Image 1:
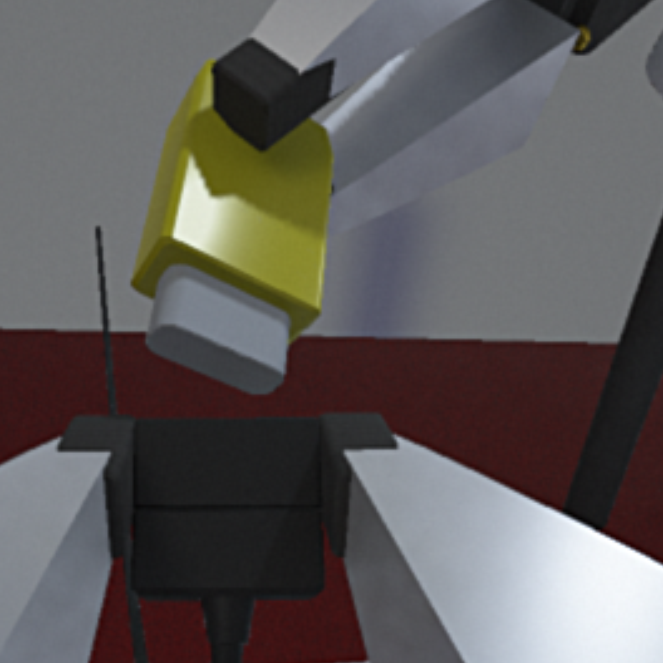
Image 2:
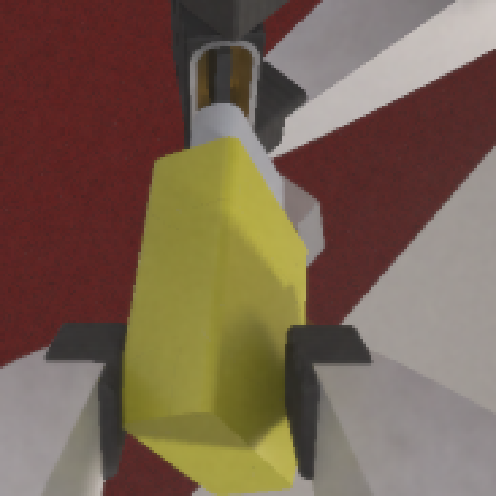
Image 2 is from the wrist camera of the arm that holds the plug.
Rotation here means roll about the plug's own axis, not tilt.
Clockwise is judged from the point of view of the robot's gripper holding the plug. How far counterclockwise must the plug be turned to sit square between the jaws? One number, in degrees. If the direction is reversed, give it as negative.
-28
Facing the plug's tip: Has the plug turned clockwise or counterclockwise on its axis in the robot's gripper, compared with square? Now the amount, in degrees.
Clockwise, 28°
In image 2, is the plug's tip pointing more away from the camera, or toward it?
Away
